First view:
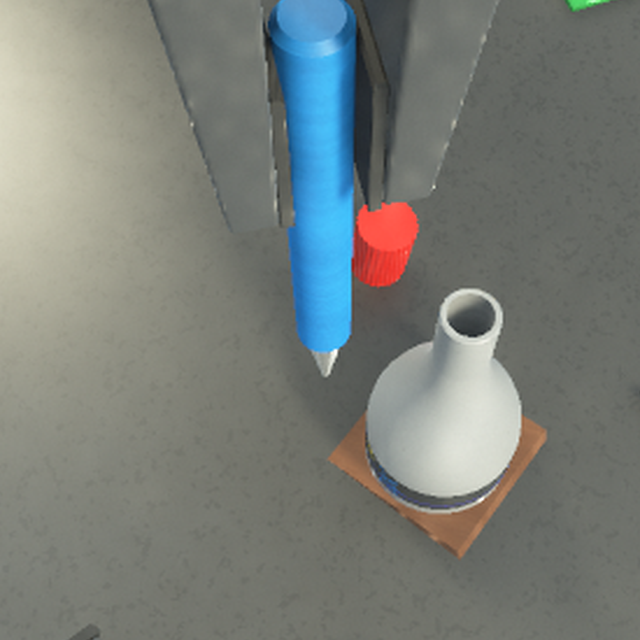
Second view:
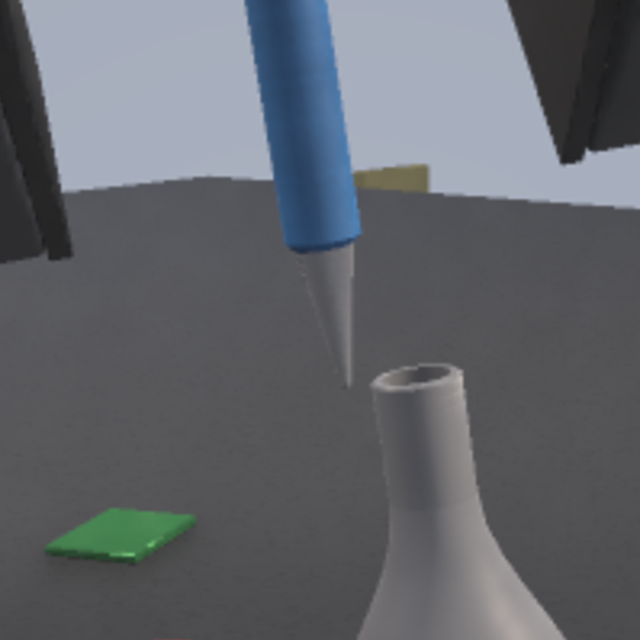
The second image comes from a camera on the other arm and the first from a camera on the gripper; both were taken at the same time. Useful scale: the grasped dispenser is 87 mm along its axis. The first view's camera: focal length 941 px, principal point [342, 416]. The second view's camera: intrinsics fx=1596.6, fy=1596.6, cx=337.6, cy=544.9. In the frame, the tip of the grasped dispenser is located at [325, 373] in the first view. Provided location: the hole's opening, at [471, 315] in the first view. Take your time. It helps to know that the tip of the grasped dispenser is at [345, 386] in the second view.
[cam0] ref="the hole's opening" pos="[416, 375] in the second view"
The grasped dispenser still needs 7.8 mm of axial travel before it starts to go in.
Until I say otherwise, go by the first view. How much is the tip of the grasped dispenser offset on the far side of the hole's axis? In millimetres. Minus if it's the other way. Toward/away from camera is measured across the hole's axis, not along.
-20.4

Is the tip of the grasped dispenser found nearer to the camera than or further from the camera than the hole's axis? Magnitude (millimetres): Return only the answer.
Nearer, 20.4 mm

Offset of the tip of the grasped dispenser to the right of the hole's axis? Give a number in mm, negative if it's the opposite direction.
-26.7

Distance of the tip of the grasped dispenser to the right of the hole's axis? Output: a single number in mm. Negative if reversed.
-26.7
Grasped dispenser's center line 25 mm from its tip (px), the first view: [323, 308]
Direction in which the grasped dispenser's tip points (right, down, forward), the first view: [0.00, 0.38, 0.93]
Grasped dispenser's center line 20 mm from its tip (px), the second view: [320, 221]
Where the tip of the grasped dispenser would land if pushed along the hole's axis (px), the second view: [355, 447]
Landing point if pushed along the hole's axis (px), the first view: [326, 389]
